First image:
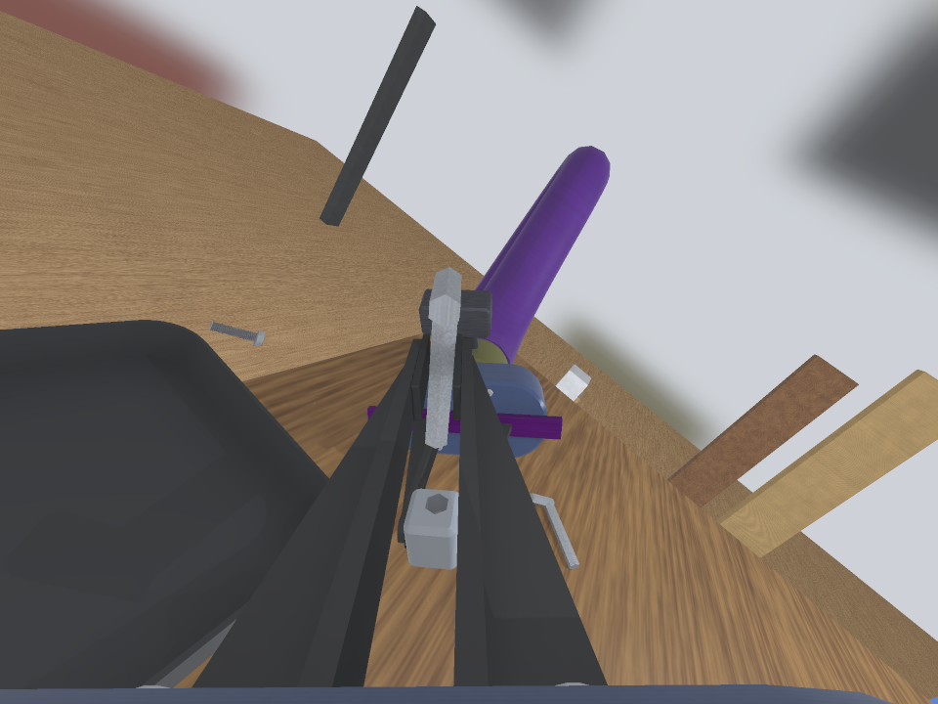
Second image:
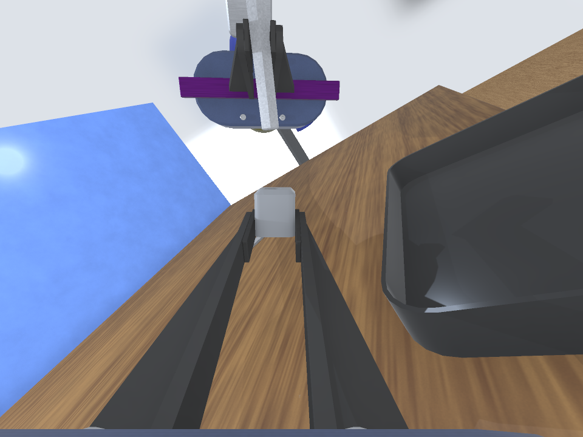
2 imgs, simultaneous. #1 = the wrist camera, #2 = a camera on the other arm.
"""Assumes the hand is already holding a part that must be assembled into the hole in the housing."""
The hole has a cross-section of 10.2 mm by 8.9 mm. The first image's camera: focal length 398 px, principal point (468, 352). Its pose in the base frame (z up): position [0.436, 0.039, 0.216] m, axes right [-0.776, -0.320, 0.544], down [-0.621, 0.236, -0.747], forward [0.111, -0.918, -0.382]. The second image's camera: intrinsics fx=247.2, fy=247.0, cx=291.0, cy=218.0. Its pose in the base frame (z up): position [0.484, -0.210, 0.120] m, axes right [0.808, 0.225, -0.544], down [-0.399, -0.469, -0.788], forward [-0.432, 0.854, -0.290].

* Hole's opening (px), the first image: (436, 503)
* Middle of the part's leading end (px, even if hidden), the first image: (436, 441)
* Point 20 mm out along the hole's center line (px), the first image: (433, 469)
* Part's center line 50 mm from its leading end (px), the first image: (445, 321)
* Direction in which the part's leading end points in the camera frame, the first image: [-0.10, 0.88, 0.46]
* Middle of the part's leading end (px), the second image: (270, 129)
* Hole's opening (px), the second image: (273, 188)
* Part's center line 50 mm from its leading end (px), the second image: (256, 6)
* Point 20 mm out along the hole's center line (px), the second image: (272, 149)
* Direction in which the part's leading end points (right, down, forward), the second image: [0.10, 0.95, 0.29]
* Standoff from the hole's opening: 29 mm
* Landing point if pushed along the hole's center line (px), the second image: (271, 189)
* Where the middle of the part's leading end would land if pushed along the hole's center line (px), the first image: (440, 491)
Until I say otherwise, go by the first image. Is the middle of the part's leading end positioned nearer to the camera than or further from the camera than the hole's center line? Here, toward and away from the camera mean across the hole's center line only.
Further
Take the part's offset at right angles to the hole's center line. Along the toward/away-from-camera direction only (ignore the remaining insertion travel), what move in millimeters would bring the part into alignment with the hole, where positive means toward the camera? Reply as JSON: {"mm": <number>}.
{"mm": 6}
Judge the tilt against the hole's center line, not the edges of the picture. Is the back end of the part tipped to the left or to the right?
right
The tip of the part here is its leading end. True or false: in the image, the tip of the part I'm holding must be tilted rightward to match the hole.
True
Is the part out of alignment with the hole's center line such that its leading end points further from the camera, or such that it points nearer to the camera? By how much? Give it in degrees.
Nearer, 3.9 degrees
